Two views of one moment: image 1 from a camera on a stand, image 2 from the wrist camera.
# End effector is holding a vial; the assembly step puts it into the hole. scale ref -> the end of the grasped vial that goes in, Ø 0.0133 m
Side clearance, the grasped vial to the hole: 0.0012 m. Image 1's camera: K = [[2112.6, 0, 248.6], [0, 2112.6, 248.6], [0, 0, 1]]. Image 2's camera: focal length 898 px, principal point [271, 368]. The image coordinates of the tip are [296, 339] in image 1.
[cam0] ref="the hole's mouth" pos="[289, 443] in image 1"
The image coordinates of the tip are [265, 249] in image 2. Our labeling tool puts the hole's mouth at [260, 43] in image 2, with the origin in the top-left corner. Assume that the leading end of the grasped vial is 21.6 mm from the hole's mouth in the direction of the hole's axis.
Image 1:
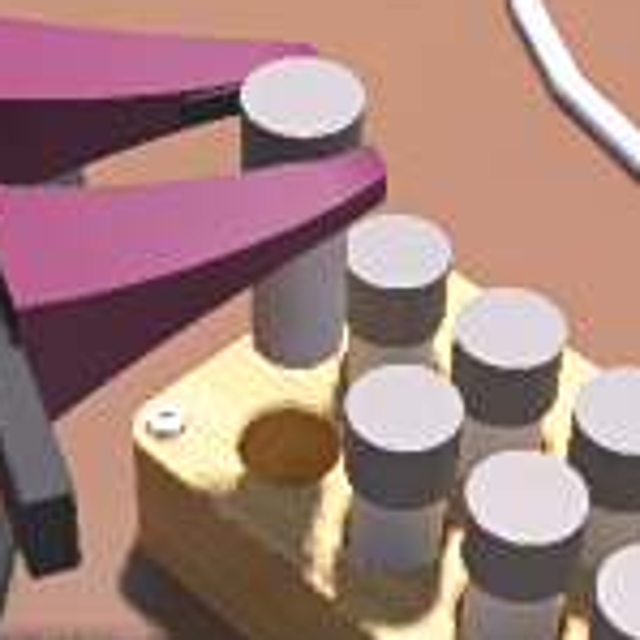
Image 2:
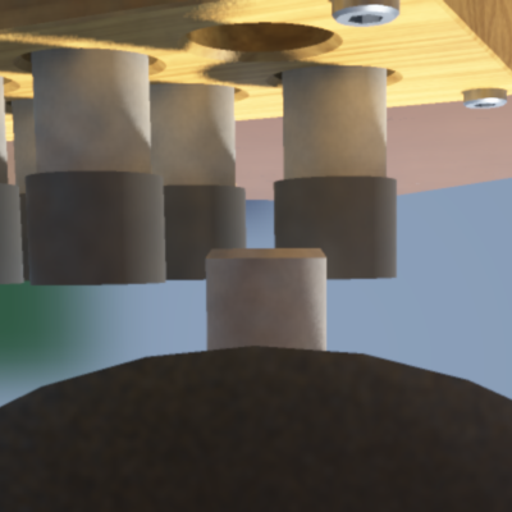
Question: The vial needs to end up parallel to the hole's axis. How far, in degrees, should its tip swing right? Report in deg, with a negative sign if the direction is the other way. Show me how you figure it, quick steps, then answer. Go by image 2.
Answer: Tip at [265, 249]
10 mm back along its center line: [266, 339]
If it were straight, that would be at [267, 339]
The difference has a component of 0.7 px left
At about 8.99 px/mm, that's 0.7 / 8.99 = 0.1 mm
Its back end leans asin(0.1 / 10) = 1° that way, so its tip points right
Answer: -1
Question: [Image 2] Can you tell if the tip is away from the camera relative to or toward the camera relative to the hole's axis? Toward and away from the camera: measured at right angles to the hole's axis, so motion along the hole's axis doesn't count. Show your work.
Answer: Image 2: tip at [265, 249], hole at [260, 43]
Image 1: tip at [296, 339], hole at [289, 443]
Let g be the gap along the axis, d the offset away from image 2's camera, and s the offset to the right in image 2
s ≈ 0.3 mm
In image 2 it looks 21.2 mm out along the axis: 0.97 g + 0.23 d = 21.2
In image 1 it looks 0.8 mm across the axis (right is positive): 0.94 d - 0.34 s = 0.8
Solving: g = 21.6 mm, d = 1.0 mm
Answer: Away
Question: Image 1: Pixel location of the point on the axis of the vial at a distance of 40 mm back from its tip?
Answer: [302, 125]
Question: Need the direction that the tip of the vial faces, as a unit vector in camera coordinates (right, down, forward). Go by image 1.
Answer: [0.00, 0.72, 0.69]
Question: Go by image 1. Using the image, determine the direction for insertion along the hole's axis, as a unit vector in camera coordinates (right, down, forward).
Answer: [0.00, 0.73, 0.69]
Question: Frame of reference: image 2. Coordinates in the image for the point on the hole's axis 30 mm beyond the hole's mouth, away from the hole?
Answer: [264, 326]
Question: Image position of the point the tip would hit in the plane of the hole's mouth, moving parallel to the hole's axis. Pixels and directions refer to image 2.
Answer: [262, 45]
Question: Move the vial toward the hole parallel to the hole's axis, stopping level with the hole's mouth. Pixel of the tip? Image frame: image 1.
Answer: [294, 440]
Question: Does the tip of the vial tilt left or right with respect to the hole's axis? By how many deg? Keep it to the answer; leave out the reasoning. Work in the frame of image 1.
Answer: 0 degrees
